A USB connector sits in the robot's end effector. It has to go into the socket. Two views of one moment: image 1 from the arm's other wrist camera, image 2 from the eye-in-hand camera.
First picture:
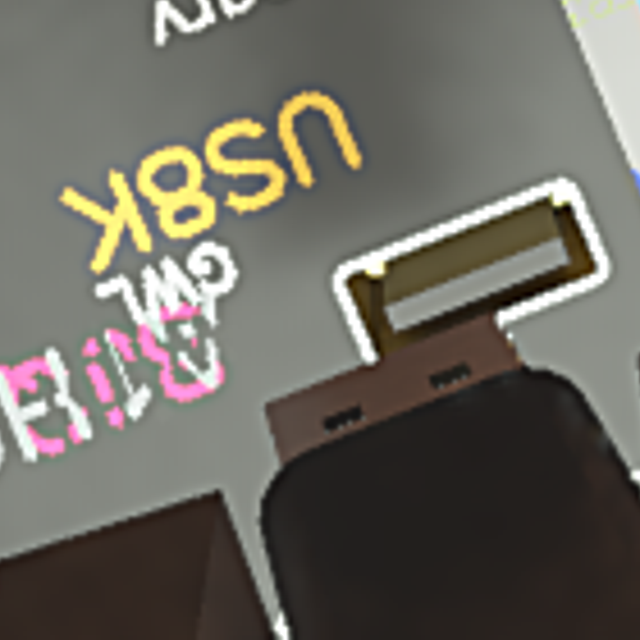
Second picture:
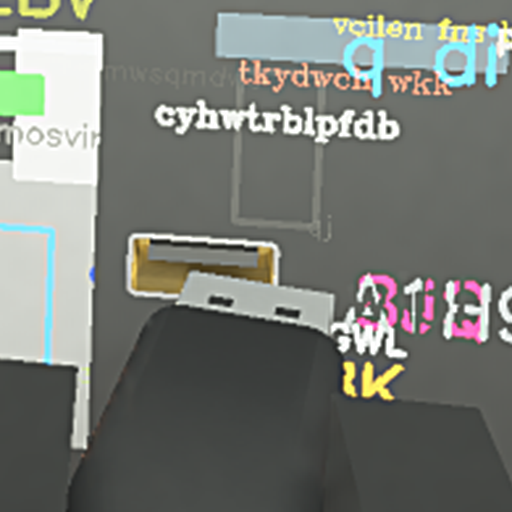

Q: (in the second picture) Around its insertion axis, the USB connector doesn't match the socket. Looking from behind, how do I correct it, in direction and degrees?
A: Counter-clockwise by 3°

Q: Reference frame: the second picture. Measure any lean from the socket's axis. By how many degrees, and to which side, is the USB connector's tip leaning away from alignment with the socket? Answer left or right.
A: 7 degrees, right

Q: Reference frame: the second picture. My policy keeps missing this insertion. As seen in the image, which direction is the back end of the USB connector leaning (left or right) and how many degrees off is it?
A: Left, 7 degrees

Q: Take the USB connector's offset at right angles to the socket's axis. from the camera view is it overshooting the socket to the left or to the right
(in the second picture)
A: to the right

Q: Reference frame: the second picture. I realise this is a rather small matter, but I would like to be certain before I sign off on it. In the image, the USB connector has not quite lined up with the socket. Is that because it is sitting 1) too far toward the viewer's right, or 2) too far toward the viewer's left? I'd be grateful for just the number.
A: 1
